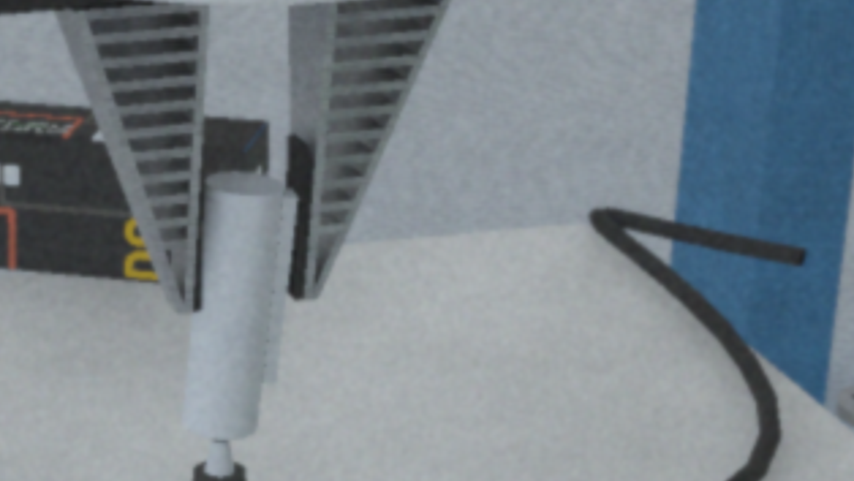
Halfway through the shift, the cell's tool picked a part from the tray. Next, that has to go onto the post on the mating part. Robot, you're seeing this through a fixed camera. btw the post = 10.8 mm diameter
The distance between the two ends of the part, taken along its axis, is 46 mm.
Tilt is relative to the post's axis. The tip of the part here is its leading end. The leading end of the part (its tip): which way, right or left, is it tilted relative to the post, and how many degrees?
Left, 4.6°

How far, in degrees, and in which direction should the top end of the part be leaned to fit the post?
4.6° to the left

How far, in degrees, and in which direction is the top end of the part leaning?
4.6° to the right
